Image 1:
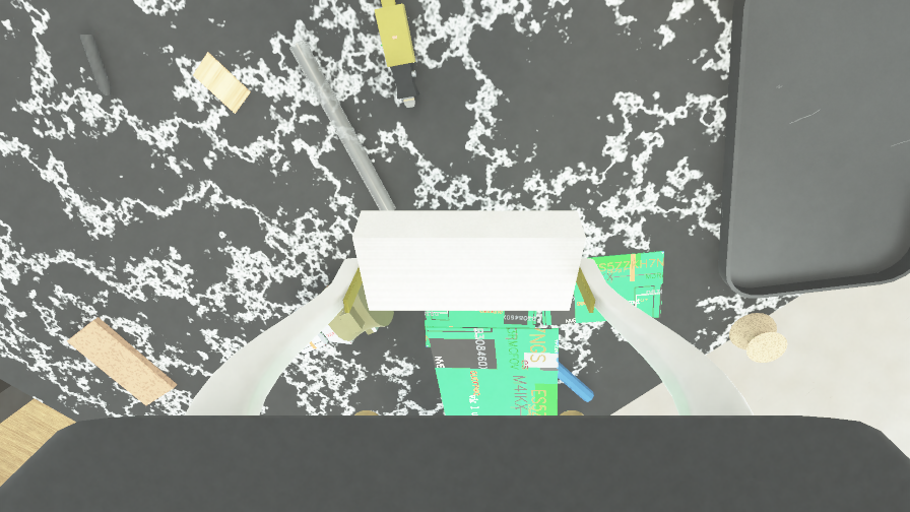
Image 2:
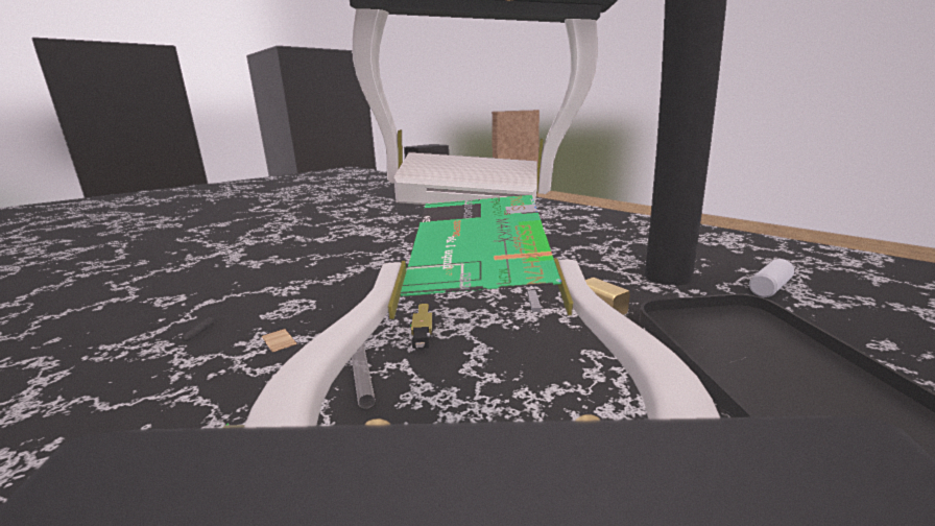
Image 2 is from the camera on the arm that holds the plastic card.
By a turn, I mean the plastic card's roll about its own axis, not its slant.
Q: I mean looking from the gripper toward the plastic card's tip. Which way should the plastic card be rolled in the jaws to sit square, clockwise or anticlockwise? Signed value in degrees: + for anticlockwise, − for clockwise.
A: -4

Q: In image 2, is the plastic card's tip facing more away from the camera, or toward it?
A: away

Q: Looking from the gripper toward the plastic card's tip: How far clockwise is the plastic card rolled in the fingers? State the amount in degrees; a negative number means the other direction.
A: -4

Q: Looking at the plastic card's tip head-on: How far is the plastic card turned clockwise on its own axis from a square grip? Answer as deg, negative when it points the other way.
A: 4

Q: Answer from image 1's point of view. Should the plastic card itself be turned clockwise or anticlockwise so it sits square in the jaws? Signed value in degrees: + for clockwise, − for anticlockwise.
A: -4
